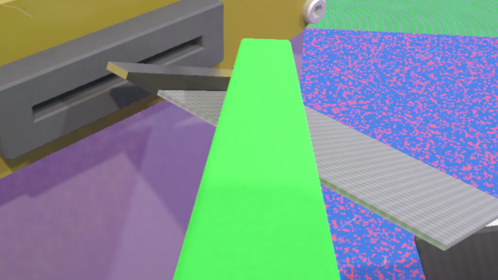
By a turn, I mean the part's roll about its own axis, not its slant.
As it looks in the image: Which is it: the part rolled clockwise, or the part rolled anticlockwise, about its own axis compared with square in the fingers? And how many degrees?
Clockwise, 27°
